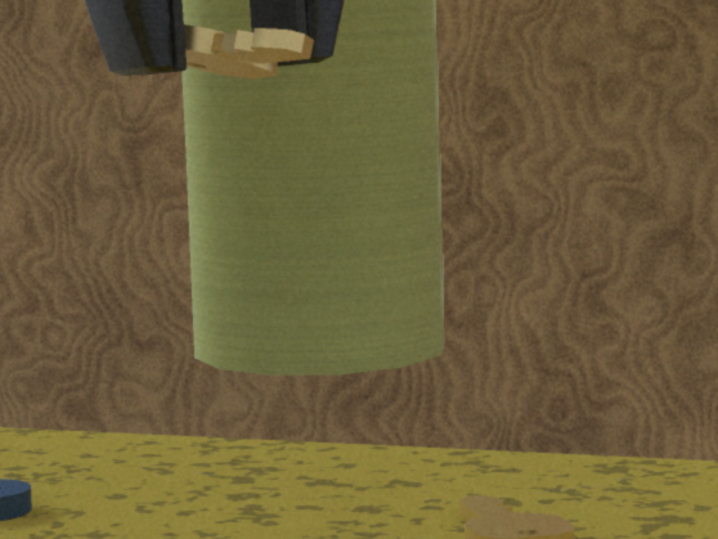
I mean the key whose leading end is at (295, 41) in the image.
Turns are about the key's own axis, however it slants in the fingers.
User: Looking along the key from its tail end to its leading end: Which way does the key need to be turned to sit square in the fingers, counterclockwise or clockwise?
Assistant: Clockwise

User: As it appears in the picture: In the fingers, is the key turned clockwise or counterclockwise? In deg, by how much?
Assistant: 16.5° clockwise

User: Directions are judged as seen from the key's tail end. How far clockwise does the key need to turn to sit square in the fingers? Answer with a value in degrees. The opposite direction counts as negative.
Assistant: 16.5
